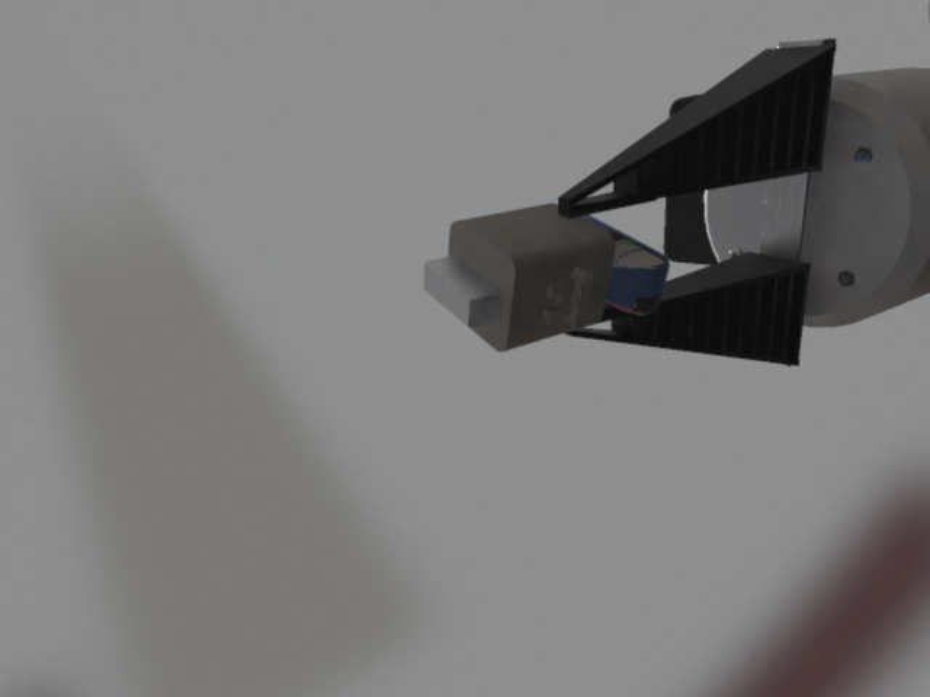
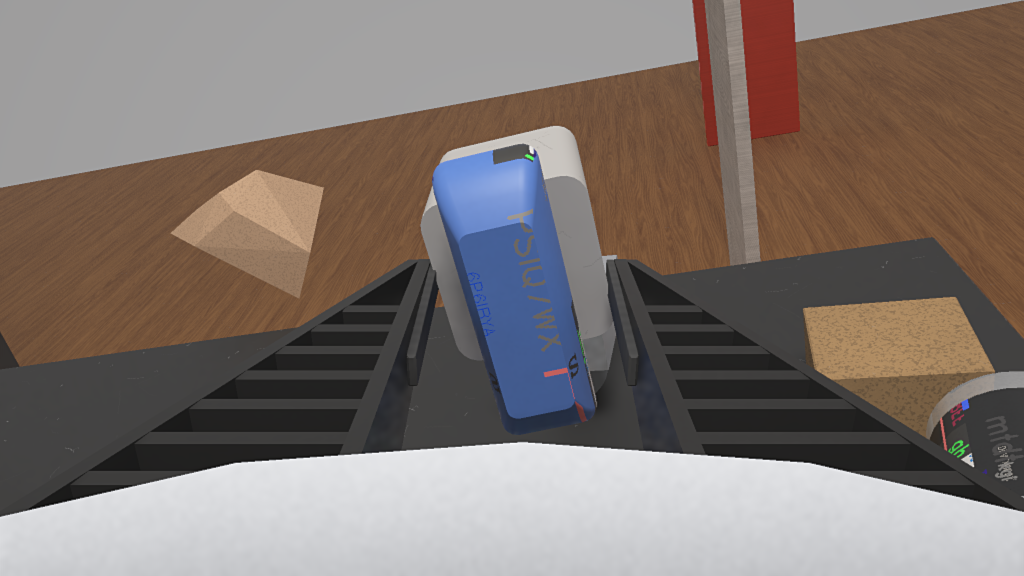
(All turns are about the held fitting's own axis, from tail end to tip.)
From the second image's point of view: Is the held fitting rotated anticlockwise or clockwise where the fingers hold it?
Anticlockwise
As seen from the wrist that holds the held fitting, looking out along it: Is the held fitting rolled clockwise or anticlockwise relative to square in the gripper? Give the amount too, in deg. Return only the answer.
Anticlockwise, 13.5 degrees
